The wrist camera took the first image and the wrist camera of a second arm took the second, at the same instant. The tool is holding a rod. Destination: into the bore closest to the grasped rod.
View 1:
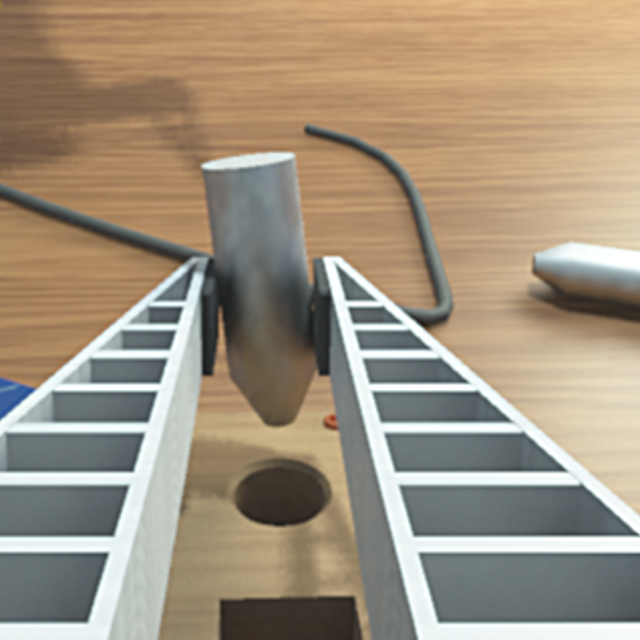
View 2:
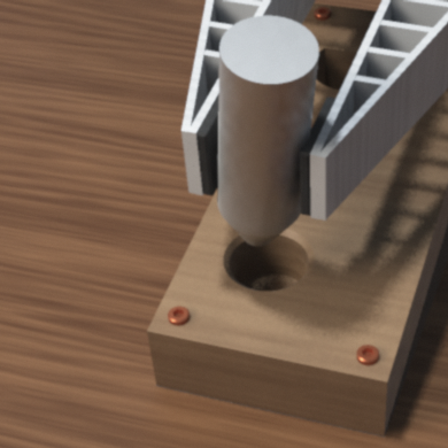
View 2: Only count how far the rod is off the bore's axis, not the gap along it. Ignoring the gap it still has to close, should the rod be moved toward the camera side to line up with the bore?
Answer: No
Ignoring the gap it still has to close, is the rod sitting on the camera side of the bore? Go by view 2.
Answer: Yes
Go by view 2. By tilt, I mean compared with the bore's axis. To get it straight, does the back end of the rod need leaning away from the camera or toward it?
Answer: Away from the camera
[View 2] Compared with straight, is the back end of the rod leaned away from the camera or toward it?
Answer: Toward the camera
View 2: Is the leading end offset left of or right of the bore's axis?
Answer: Left
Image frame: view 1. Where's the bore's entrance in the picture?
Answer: [279, 490]
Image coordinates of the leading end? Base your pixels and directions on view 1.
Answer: [279, 418]
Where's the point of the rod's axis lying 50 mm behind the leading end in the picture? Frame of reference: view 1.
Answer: [249, 173]
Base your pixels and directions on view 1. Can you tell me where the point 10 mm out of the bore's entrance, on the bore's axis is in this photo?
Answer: [279, 444]
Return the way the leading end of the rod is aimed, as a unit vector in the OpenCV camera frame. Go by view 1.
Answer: [0.12, 0.99, 0.12]
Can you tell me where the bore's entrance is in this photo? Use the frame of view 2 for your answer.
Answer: [268, 258]
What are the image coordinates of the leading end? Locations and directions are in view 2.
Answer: [258, 234]
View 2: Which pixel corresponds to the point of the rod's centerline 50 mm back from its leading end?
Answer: [268, 59]
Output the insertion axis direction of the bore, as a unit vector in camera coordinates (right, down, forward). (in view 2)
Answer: [0.06, 0.66, 0.75]
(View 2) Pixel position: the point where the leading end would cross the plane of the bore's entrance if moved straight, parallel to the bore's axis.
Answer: [260, 273]
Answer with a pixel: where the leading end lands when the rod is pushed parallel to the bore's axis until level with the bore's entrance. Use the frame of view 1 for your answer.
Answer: [279, 473]
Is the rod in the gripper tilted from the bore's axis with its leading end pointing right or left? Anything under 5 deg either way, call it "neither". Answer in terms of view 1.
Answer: Right
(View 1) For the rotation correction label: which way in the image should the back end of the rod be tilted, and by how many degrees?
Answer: Right, 7°
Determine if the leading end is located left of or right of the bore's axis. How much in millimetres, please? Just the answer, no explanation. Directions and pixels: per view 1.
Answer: 0.0 mm
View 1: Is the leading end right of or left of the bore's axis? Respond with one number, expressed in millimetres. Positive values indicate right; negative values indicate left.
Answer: 0.0
